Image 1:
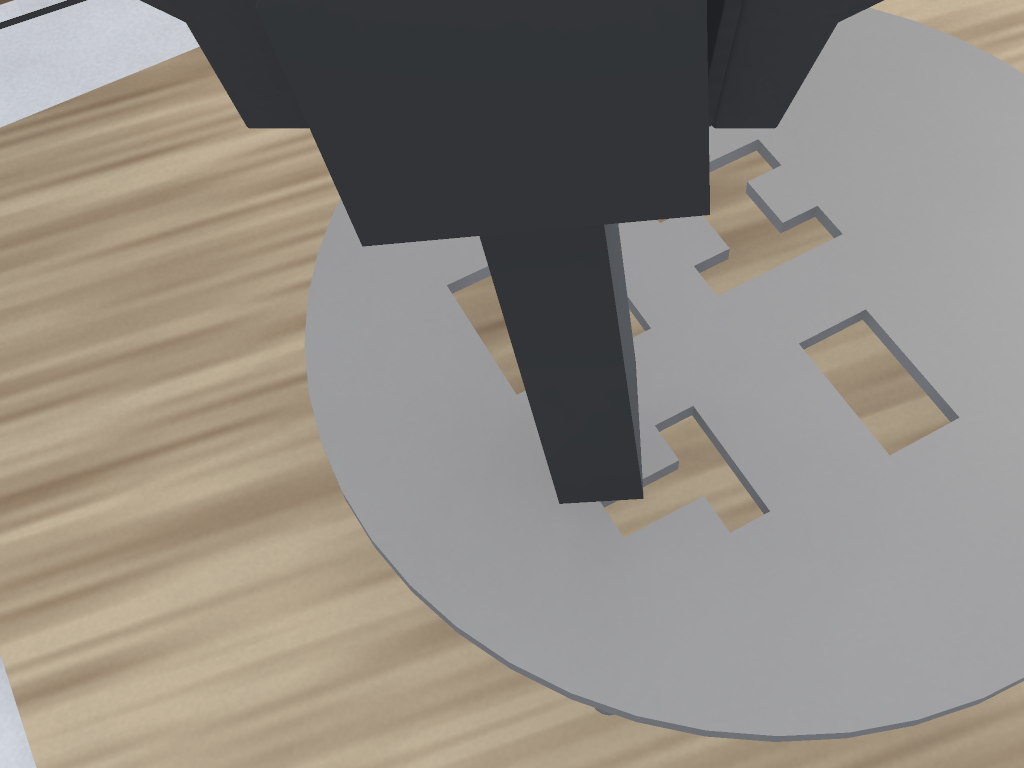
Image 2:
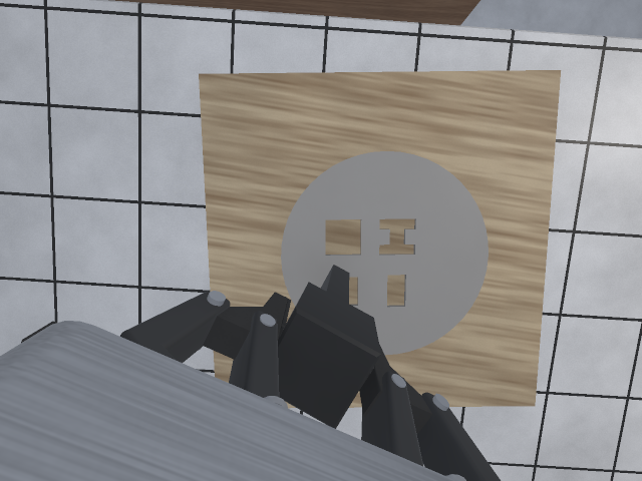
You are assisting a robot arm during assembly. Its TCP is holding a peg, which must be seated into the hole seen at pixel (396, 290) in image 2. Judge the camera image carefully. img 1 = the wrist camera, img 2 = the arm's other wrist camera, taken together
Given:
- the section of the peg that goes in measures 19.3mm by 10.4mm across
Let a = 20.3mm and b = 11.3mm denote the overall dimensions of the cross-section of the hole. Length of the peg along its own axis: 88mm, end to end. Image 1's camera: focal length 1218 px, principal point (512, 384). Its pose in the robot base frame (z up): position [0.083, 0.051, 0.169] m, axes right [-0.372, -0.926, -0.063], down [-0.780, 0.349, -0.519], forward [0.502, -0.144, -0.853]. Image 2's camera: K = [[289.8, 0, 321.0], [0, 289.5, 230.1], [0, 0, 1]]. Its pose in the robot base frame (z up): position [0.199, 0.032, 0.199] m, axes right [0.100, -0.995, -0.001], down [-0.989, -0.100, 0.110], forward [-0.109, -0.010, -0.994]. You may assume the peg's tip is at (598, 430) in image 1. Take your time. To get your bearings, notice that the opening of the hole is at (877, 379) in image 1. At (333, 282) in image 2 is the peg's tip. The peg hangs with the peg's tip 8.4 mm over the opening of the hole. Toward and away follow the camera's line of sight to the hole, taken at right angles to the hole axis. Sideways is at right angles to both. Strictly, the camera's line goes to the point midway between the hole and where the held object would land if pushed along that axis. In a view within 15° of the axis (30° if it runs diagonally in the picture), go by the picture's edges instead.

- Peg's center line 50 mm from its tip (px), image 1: (549, 187)
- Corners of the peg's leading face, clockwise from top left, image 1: (556, 367), (635, 361), (643, 498), (559, 503)
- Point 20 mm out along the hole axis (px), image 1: (909, 293)
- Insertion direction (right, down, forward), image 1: [0.06, 0.52, 0.85]
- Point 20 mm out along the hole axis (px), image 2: (405, 302)
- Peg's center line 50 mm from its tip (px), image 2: (326, 317)
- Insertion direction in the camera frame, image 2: [0.00, -0.11, 0.99]
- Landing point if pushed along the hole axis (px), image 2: (333, 278)
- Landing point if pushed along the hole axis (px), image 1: (598, 461)

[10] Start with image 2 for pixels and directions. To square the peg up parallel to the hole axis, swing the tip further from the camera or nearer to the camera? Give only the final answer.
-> Nearer

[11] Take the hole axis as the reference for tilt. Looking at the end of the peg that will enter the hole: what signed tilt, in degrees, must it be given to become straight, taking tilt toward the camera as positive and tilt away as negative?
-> 3°

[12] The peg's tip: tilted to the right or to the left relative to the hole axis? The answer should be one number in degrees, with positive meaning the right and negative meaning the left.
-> 5

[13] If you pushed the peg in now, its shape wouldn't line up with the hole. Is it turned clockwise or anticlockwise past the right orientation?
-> It's turned clockwise past it.

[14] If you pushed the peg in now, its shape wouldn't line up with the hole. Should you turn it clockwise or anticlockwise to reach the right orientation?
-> Turn it anticlockwise.

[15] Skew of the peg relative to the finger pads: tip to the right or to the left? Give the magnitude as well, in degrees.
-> Right, 9°

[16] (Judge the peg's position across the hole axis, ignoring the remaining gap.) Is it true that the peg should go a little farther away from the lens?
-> Yes

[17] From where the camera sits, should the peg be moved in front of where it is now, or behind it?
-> behind

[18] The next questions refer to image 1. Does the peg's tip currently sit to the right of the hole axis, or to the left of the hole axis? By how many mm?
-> Left, 33.9 mm

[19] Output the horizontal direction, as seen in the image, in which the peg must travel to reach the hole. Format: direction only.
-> right
